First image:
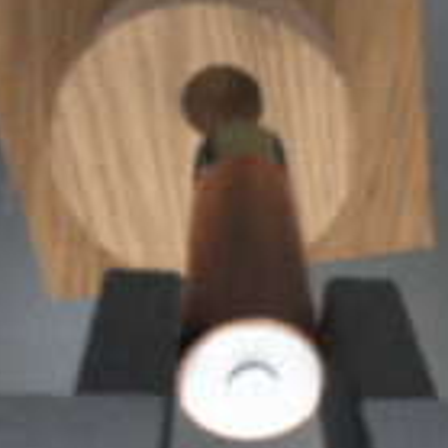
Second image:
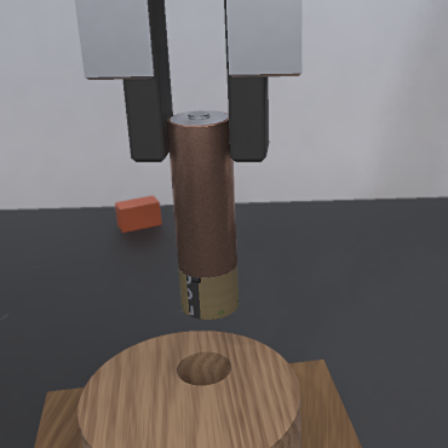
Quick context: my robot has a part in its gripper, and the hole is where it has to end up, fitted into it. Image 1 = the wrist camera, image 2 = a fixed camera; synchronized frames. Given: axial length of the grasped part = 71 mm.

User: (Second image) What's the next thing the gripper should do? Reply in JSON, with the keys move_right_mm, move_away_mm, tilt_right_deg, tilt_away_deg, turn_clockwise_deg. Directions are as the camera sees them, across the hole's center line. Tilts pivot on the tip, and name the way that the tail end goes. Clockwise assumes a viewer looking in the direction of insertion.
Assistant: {"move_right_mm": -4.2, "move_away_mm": 3.3, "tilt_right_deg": -1, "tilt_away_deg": 0, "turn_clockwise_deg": 0}
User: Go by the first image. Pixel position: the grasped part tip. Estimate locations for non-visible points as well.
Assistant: (241, 163)
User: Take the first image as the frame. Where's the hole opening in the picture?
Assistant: (222, 103)
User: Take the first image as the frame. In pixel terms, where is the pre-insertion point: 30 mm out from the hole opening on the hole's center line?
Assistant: (220, 152)
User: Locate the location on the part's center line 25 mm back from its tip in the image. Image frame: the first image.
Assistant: (244, 219)
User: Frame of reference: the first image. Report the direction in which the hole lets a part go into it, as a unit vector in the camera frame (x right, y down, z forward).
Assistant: [-0.09, -0.41, 0.91]
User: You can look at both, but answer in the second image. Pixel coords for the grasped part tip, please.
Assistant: (210, 304)
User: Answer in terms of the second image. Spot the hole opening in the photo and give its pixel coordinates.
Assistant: (204, 368)
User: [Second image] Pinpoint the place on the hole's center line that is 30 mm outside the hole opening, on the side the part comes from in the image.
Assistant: (198, 301)
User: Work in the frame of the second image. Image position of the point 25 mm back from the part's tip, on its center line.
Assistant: (206, 243)
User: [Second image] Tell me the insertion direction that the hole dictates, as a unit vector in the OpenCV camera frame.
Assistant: [0.05, 0.92, 0.39]
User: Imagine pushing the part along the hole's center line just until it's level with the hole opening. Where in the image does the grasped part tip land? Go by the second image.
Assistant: (215, 372)
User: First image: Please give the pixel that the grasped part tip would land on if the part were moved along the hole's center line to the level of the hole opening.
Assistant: (240, 113)
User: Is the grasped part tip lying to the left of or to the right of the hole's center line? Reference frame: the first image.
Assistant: Right
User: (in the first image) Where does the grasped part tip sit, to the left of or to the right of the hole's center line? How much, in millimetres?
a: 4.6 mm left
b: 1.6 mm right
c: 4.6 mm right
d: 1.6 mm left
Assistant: c
